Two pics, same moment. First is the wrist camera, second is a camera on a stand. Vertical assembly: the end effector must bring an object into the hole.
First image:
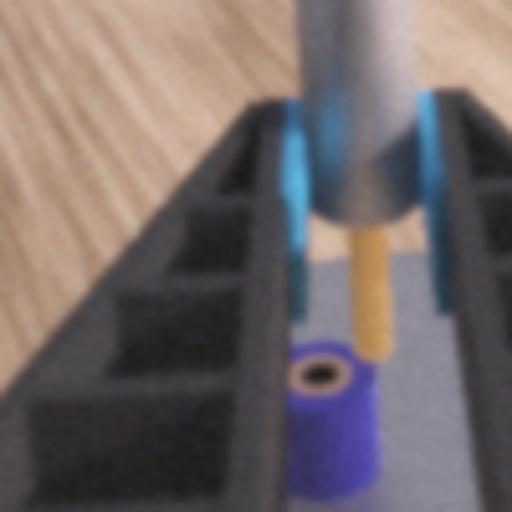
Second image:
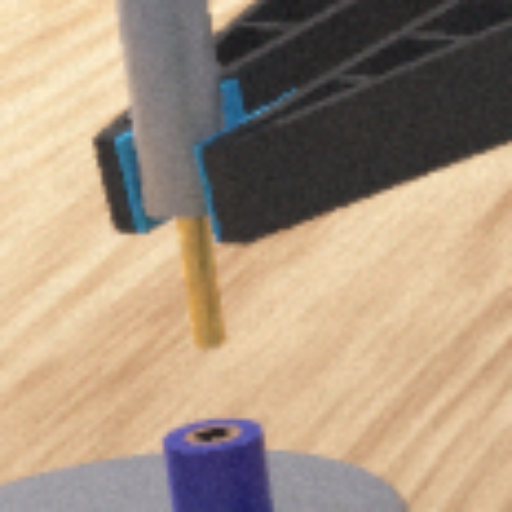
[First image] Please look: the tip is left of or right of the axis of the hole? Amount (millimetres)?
right, 6 mm
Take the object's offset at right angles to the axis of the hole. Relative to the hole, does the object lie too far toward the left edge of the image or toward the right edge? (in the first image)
It lies too far toward the right edge.
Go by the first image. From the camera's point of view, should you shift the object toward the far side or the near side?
The far side
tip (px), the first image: (373, 353)
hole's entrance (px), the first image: (319, 375)
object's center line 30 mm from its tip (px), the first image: (358, 86)
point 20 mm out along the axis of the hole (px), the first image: (307, 213)
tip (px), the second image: (211, 346)
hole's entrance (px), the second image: (212, 434)
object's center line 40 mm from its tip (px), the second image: (165, 30)
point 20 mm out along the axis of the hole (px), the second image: (190, 278)
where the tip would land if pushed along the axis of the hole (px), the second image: (219, 408)
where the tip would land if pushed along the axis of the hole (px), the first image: (377, 420)
